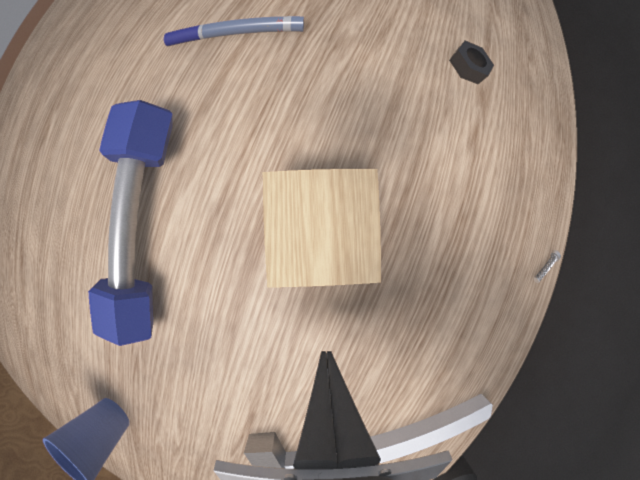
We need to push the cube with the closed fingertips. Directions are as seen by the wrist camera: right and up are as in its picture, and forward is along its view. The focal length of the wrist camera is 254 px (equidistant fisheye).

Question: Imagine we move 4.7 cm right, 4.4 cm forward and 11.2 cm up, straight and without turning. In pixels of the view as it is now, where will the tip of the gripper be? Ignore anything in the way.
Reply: (385, 189)

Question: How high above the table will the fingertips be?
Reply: -0.2 cm

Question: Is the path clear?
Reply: No.

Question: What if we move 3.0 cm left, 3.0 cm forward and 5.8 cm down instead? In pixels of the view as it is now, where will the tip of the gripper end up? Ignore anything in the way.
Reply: (287, 399)

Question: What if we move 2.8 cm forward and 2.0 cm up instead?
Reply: (325, 313)

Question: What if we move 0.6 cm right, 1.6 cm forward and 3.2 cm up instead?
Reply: (334, 301)

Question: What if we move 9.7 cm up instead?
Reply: (326, 197)

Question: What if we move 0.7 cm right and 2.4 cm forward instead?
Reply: (334, 341)

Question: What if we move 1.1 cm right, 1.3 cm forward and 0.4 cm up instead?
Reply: (342, 341)

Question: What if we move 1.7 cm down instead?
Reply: (325, 377)
